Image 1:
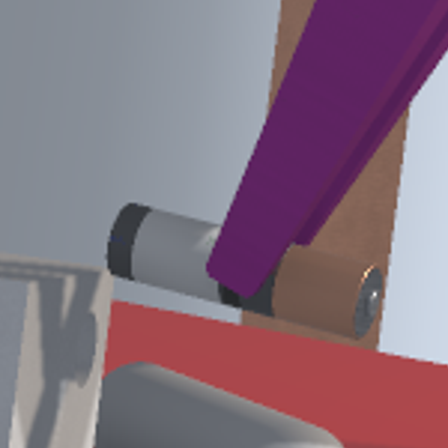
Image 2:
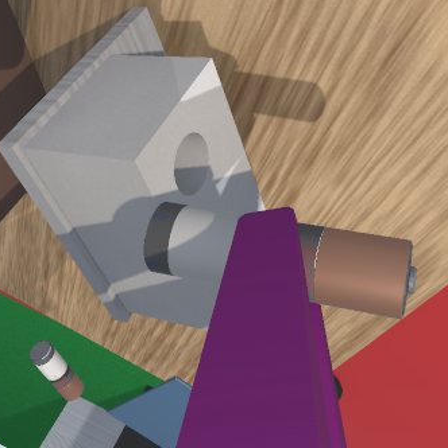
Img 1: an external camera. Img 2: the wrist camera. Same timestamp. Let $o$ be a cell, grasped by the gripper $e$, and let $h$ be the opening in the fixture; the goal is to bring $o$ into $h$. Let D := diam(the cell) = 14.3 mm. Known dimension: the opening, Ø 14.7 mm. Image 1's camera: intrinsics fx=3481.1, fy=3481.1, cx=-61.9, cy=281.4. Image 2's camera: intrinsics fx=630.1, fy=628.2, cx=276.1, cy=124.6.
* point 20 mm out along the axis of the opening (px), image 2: (270, 172)
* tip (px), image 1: (121, 239)
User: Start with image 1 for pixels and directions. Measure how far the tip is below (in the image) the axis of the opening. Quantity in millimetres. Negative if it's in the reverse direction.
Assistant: -22
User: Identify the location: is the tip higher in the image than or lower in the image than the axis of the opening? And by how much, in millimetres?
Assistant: higher, 22 mm
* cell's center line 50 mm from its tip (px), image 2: (408, 279)
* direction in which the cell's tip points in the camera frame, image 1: [-0.88, -0.24, 0.41]
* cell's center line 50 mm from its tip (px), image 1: (368, 302)
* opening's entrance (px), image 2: (192, 164)
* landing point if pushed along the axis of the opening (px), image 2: (143, 233)
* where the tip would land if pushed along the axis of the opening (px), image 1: (101, 236)
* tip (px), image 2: (159, 236)
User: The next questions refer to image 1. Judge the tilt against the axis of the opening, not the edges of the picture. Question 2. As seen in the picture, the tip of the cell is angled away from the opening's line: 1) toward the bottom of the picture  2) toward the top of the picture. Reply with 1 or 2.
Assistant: 2
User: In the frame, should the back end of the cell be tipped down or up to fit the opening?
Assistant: up
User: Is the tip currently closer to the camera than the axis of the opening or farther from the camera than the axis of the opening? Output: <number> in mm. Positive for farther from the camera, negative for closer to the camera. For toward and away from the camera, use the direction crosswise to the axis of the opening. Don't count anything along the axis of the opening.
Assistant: -1
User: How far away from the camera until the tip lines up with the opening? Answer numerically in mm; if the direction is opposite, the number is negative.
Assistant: +1
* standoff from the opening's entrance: 4 mm
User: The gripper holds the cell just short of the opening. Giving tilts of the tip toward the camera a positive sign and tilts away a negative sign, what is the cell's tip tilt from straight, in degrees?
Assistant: -8°
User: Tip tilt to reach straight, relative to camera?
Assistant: 8° toward the camera.
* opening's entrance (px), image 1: (86, 350)
